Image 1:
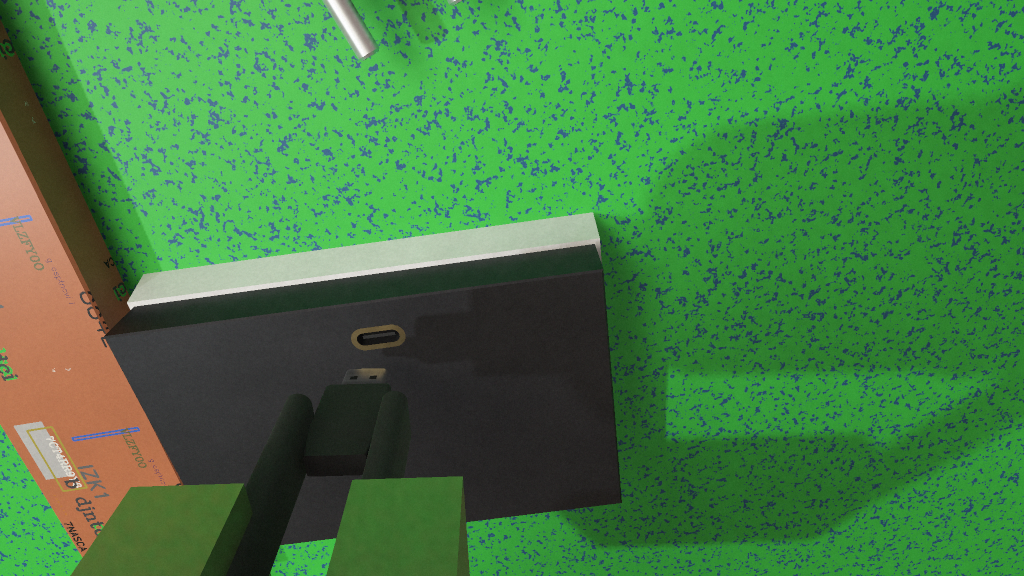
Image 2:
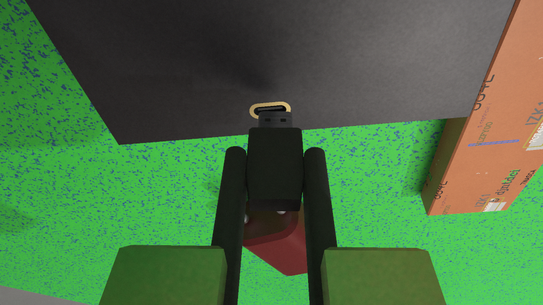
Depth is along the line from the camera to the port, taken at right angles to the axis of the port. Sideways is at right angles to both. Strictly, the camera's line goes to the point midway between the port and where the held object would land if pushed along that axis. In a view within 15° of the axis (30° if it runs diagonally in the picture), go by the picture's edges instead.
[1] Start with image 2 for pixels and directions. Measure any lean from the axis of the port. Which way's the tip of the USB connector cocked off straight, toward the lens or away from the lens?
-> Toward

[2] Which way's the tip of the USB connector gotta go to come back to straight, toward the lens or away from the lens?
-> Away

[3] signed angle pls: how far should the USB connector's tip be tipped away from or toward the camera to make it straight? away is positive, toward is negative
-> +2°

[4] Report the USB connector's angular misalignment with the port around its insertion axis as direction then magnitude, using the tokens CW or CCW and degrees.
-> CW 7

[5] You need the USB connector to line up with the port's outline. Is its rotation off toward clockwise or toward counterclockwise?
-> It's off toward clockwise.

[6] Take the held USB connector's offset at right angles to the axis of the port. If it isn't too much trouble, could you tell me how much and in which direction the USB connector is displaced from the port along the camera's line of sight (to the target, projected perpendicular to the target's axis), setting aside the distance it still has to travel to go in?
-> 4.0 mm toward the camera

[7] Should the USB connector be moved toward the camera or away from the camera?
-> away from the camera

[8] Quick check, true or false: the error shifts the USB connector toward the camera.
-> True

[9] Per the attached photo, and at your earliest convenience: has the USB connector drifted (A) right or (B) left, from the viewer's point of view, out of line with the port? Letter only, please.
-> A
